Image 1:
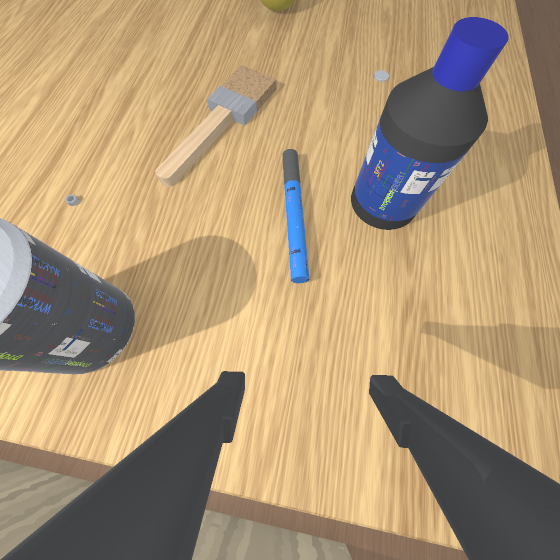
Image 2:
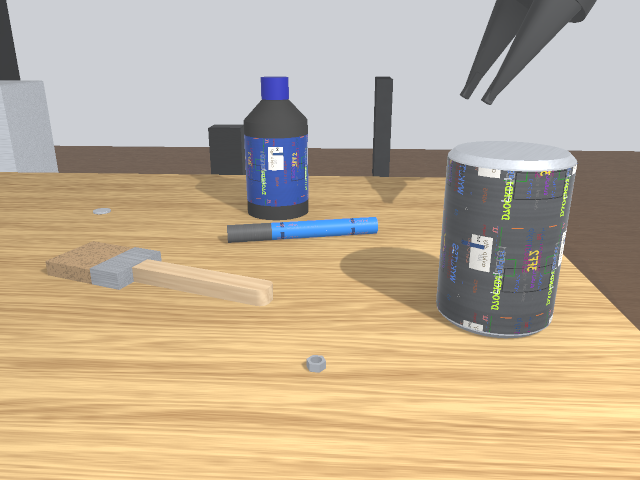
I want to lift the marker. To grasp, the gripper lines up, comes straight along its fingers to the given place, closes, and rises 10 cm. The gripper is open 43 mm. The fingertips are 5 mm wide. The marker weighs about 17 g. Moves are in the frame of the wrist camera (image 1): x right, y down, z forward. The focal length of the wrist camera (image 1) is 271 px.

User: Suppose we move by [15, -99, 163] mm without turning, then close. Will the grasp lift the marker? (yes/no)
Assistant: yes

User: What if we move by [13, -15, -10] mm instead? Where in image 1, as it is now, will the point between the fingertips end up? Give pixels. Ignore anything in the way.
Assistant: [352, 347]

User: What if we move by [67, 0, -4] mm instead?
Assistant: [511, 387]

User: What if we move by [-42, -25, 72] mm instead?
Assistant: [226, 297]

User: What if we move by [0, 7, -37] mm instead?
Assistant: [324, 482]
